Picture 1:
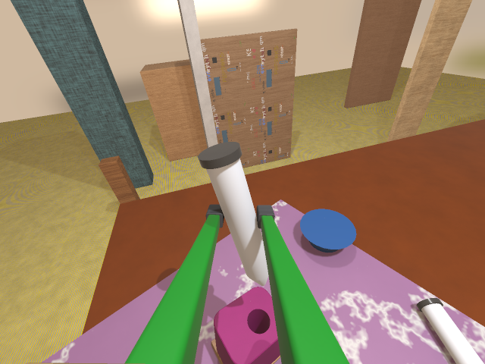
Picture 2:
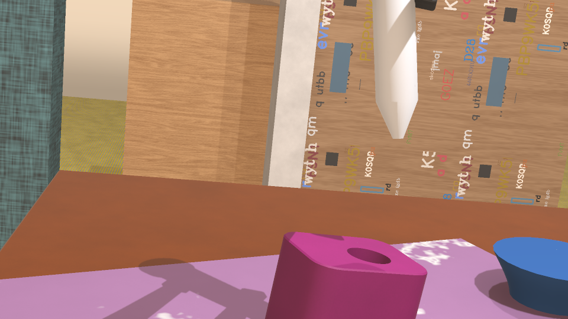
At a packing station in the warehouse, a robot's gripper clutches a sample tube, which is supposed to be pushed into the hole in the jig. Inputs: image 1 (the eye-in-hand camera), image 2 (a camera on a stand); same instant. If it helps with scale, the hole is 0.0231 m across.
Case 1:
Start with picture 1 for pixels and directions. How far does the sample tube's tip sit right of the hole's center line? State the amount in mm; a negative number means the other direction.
0
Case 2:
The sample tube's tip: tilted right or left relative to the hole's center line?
Right
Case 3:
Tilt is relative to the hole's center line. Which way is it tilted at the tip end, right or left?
right
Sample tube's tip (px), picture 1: [262, 283]
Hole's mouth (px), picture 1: [258, 320]
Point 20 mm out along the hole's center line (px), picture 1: [259, 310]
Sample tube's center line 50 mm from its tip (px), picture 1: [248, 241]
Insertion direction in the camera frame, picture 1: [-0.02, 0.85, 0.53]
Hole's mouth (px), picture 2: [368, 255]
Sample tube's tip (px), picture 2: [398, 138]
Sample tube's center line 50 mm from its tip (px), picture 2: [394, 37]
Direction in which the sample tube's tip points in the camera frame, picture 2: [0.04, 1.00, 0.08]
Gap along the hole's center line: 62 mm
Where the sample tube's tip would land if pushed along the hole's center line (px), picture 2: [369, 255]
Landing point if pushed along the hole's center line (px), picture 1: [258, 319]
